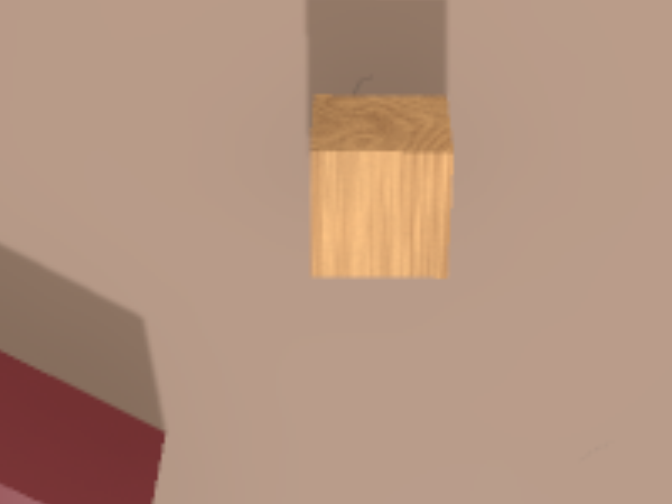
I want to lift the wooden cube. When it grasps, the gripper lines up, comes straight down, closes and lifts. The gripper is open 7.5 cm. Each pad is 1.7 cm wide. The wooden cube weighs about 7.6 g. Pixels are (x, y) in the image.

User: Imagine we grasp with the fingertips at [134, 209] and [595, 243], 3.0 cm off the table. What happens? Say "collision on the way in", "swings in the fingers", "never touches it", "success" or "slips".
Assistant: never touches it
